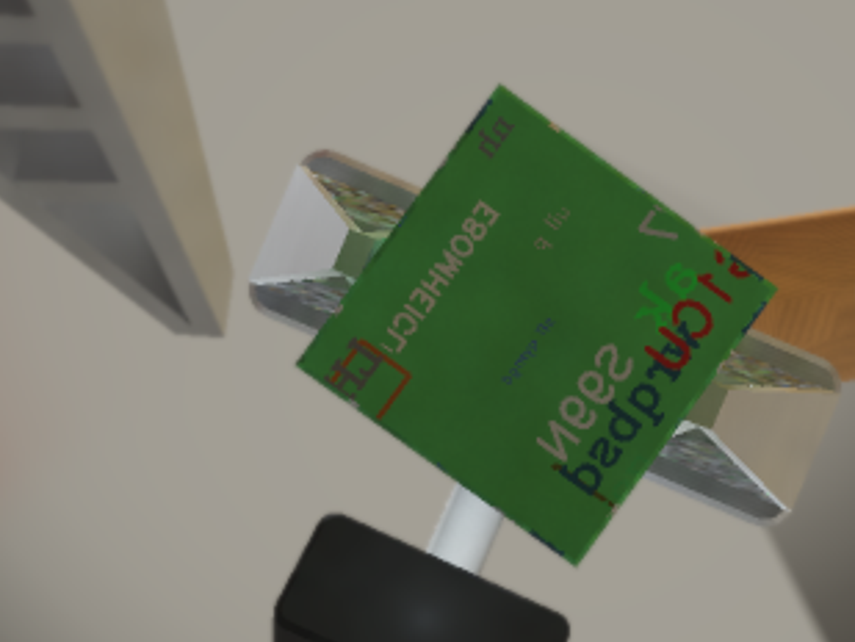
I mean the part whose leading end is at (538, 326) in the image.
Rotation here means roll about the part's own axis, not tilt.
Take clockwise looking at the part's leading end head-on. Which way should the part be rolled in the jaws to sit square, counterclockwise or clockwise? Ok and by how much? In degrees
counterclockwise, 13 degrees
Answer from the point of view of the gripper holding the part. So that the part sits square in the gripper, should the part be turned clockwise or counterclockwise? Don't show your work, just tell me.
clockwise
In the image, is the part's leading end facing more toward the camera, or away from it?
toward
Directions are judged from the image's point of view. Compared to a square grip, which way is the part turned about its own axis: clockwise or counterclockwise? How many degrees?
clockwise, 13 degrees
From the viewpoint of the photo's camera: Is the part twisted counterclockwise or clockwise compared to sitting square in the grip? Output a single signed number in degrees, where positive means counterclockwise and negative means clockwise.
-13
